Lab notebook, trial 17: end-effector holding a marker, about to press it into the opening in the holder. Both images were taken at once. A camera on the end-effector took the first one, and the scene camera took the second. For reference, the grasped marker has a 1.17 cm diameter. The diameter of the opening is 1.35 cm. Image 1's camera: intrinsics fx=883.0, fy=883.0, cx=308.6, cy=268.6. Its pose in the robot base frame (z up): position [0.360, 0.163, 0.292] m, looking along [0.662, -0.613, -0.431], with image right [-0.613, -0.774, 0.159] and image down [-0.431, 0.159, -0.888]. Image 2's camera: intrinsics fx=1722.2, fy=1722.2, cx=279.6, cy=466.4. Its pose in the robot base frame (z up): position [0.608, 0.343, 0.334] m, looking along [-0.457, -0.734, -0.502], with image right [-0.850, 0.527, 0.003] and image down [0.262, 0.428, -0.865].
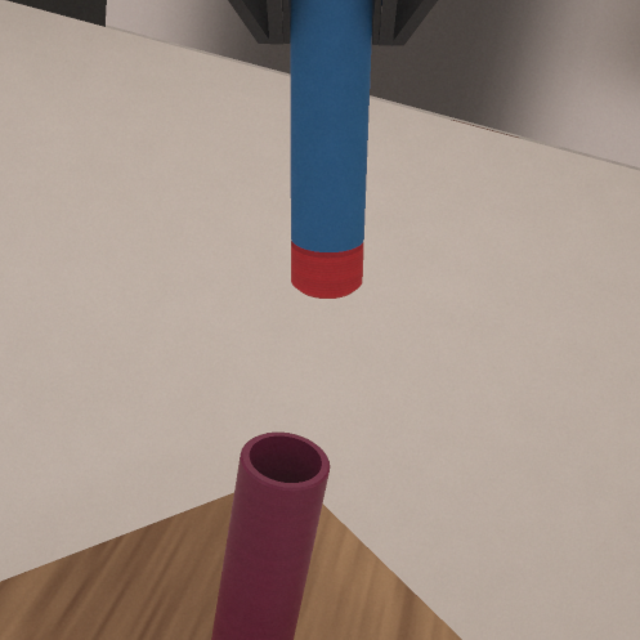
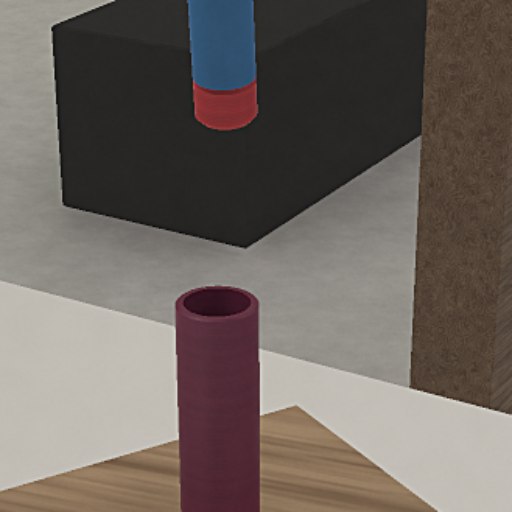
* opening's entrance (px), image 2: (217, 302)
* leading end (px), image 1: (326, 285)
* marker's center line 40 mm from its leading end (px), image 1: (331, 36)
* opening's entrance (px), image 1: (285, 458)
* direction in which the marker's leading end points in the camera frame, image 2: [0.03, 0.78, 0.62]
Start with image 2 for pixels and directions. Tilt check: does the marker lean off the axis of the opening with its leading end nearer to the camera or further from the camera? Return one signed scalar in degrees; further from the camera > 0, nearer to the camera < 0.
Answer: 8
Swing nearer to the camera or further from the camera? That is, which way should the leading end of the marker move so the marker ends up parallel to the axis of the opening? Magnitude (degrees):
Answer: nearer, 8 deg
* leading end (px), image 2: (226, 117)
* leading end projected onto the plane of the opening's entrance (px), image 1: (292, 467)
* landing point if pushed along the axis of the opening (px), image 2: (228, 300)
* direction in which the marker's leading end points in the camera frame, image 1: [-0.01, 0.90, 0.43]
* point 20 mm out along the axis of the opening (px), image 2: (215, 207)
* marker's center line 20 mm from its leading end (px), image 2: (221, 16)
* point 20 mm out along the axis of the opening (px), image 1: (302, 367)
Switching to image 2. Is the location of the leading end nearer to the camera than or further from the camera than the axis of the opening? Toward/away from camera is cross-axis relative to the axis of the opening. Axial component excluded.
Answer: further
